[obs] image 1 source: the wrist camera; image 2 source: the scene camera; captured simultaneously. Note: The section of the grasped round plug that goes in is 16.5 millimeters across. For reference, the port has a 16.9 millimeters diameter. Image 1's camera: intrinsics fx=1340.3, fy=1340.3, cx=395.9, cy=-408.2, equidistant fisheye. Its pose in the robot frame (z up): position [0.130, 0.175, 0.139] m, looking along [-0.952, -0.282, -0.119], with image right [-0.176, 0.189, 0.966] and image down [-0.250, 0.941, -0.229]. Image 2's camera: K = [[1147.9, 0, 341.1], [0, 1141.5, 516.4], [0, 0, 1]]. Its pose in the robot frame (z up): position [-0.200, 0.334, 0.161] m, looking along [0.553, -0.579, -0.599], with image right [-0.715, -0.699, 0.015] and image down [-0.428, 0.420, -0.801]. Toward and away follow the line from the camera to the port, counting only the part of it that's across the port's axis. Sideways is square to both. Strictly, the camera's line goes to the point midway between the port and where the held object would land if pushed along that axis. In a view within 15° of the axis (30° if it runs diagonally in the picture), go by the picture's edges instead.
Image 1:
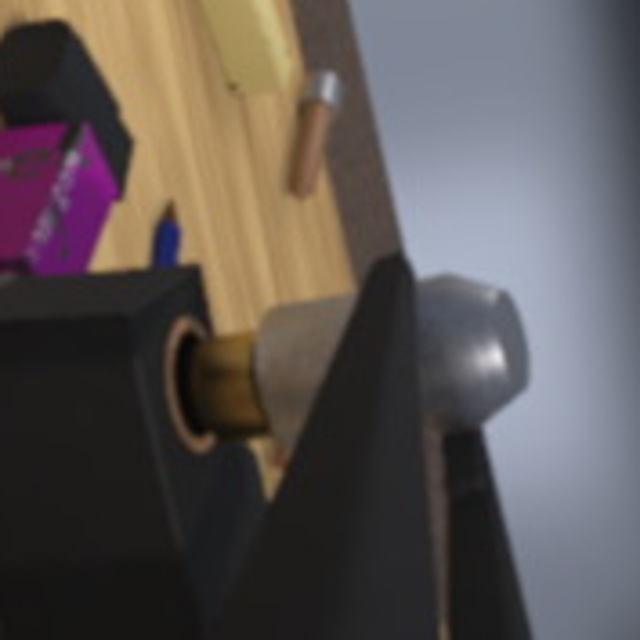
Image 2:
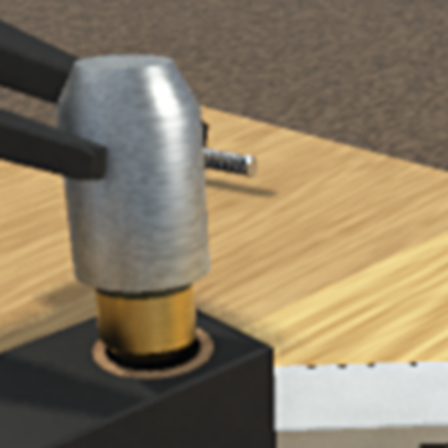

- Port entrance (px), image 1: [194, 384]
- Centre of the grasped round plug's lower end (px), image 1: [204, 391]
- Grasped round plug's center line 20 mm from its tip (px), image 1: [330, 373]
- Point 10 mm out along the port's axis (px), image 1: [260, 379]
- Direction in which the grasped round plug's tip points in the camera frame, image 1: [-0.92, 0.33, 0.19]
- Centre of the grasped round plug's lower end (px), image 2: [149, 349]
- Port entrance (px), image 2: [153, 348]
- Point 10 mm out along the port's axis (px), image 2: [148, 296]
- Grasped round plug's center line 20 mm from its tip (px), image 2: [139, 234]
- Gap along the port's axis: 1 mm
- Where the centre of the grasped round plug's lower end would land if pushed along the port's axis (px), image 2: [150, 353]
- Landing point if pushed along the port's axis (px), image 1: [199, 392]
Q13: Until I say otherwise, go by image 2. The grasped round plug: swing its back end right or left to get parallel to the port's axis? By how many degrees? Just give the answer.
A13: 0°
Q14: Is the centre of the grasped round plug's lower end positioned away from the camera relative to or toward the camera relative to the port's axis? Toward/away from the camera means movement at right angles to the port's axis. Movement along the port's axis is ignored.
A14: Toward
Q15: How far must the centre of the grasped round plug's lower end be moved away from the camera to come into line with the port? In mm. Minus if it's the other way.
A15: 2
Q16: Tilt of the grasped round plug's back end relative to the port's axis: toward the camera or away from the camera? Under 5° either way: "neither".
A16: Away
